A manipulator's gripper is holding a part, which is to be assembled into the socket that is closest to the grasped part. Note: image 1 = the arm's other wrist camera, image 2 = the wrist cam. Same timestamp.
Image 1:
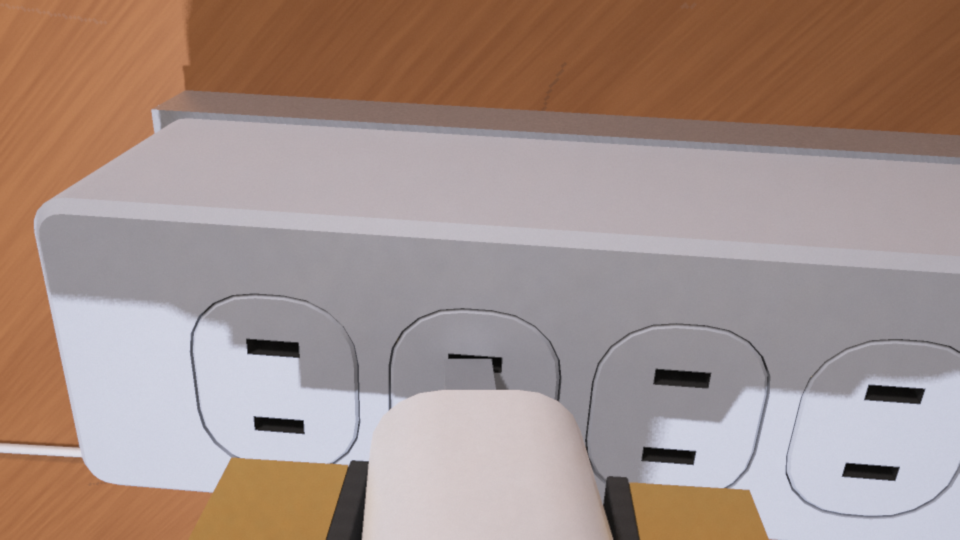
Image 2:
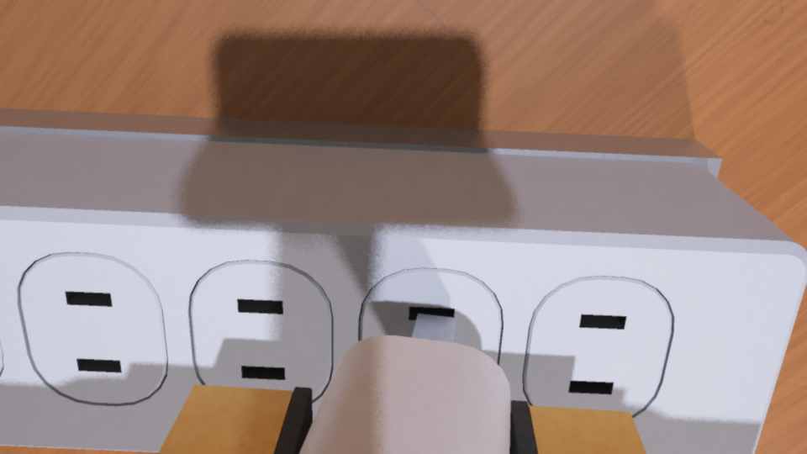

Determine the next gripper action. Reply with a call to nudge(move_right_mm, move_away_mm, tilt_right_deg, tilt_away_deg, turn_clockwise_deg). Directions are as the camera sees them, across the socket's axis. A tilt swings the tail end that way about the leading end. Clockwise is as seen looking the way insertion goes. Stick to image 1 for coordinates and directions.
nudge(1.0, 0.3, -8, 1, 0)
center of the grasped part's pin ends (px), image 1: (465, 402)
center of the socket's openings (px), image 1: (473, 402)
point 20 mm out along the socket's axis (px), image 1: (458, 502)
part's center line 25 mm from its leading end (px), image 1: (477, 533)
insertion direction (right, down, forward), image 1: [0.07, -0.43, 0.90]
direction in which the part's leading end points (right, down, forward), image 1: [-0.07, -0.42, 0.90]
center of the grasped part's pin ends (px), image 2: (435, 352)
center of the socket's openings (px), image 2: (429, 348)
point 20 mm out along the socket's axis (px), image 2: (432, 428)
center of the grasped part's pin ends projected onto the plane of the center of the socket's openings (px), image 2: (435, 350)
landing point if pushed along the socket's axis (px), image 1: (466, 400)
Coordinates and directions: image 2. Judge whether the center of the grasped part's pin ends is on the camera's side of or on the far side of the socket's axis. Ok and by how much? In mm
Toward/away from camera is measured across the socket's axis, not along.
0 mm
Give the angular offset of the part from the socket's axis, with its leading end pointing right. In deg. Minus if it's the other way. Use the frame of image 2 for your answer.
8
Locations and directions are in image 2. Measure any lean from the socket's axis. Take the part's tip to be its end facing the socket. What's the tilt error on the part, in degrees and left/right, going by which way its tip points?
8° right
